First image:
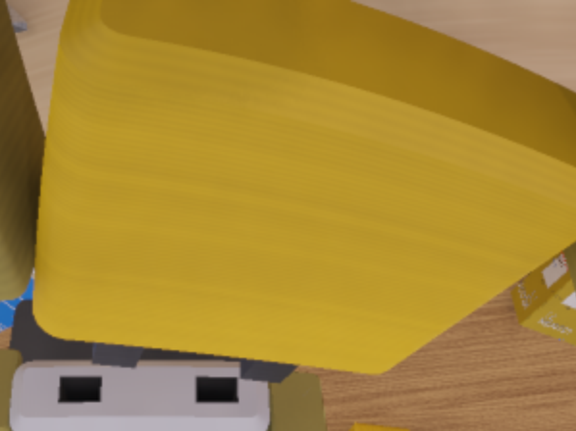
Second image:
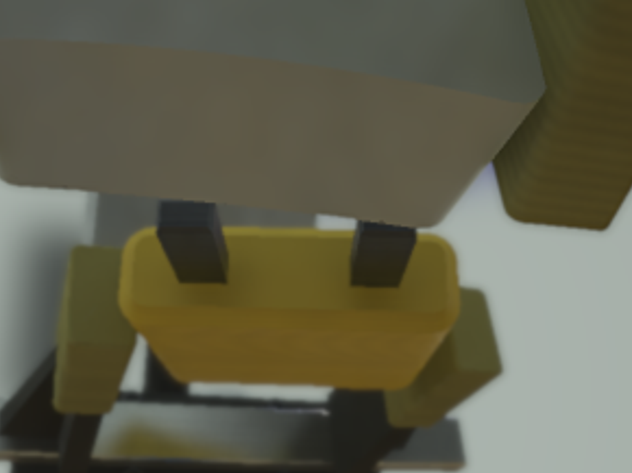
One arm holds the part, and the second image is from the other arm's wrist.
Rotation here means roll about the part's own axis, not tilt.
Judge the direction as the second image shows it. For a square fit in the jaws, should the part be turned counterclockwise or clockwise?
counterclockwise
